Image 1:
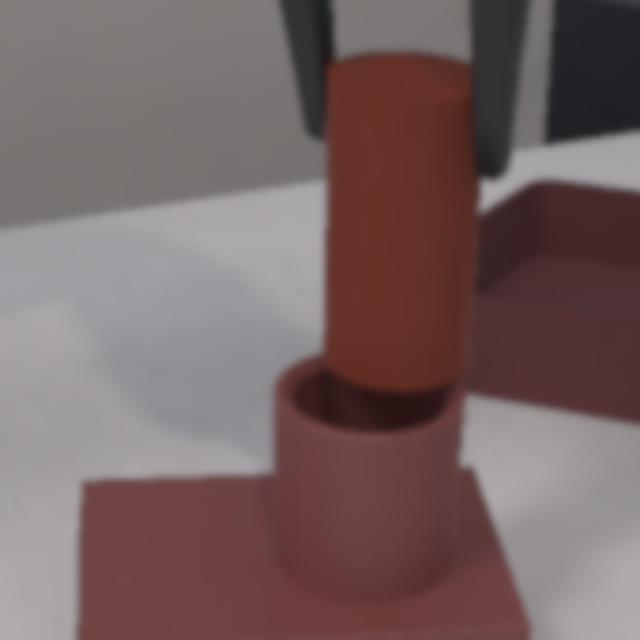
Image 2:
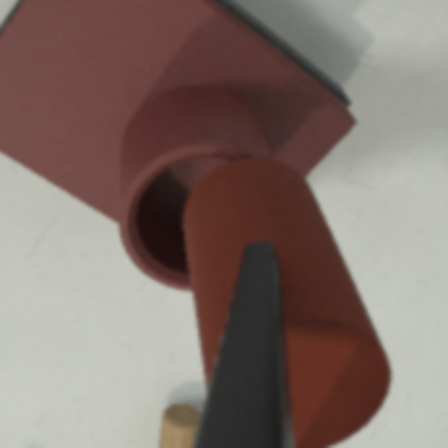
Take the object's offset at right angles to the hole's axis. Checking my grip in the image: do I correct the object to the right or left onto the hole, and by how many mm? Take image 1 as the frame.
Left, 5.2 mm
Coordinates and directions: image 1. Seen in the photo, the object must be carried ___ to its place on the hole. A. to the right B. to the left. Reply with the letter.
B
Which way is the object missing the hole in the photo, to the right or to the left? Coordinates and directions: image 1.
It's missing it to the right.
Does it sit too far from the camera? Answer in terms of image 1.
Yes.
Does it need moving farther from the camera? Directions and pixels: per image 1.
No.
